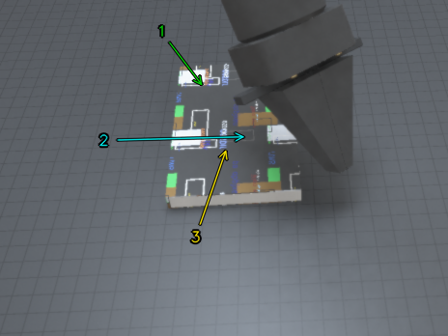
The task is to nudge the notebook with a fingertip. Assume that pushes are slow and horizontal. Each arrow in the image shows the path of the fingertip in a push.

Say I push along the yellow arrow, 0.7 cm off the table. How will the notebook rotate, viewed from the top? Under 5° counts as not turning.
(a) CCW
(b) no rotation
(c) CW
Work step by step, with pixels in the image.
The push goes from [200, 224] to [225, 151].
In the image, it goes mostly up.
The center of mass is at [235, 127].
The push's line passes through the center of mass.
Pushing up, through the center of mass, slides it with almost no turn.
Answer: b
